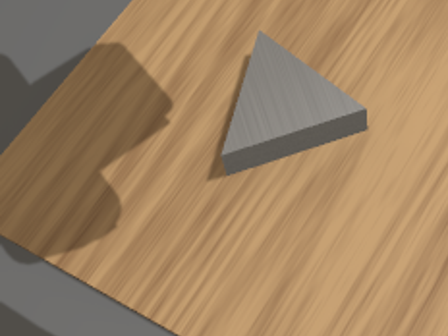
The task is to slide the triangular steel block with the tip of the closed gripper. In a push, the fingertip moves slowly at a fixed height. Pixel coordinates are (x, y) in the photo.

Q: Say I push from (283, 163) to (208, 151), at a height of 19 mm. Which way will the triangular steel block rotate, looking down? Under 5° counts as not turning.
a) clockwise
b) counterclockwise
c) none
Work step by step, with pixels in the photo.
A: In the photo, it goes mostly left.
The center of mass is at (284, 107). Projected to the push's height, it's at (283, 100).
The push's line passes below the center of mass.
Pushing left, below the center of mass, turns it clockwise.
Answer: a
